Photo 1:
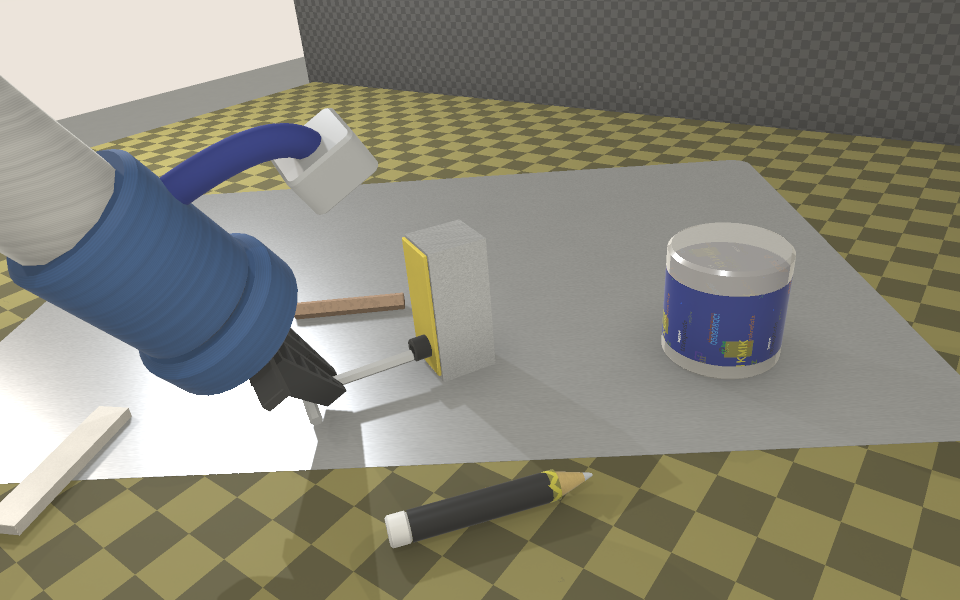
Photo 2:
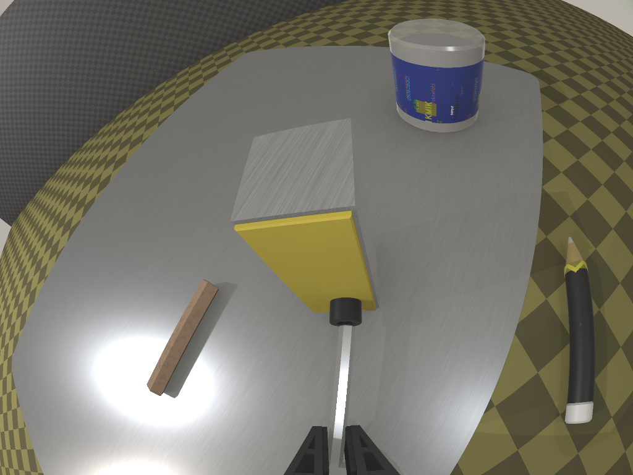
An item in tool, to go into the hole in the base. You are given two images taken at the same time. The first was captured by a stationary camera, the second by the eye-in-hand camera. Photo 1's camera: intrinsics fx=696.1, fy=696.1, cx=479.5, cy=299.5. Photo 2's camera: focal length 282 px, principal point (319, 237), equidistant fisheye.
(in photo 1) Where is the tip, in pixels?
(412, 355)

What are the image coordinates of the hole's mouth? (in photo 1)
(412, 350)

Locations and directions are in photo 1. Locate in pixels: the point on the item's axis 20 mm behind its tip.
(378, 366)

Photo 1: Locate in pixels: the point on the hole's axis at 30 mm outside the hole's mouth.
(361, 367)

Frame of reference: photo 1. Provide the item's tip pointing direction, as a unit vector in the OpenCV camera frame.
[0.91, -0.30, 0.29]

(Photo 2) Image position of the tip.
(347, 325)

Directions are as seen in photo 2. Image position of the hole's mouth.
(345, 323)

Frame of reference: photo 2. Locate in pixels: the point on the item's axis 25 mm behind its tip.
(342, 386)

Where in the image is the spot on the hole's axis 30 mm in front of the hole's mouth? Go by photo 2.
(343, 398)

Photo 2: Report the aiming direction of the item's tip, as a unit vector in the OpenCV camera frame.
[0.10, -0.89, 0.45]

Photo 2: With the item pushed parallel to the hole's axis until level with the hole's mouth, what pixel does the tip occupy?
(347, 325)

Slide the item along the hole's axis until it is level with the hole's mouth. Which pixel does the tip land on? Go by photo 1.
(413, 354)

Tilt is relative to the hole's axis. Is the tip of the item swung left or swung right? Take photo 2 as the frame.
It's swung right.

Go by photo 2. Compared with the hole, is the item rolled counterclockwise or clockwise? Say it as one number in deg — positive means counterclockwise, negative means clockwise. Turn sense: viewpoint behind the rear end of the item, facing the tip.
-15

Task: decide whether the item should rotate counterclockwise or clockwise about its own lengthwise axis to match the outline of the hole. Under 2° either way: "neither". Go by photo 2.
Counterclockwise

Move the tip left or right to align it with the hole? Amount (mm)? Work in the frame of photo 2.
1 mm left

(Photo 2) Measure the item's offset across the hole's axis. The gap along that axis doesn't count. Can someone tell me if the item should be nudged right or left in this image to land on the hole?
It should be nudged left.

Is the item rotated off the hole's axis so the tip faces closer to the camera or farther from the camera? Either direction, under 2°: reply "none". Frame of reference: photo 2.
Closer

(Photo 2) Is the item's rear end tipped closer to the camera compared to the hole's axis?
No

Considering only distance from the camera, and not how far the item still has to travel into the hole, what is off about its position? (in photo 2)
It is too far from the camera
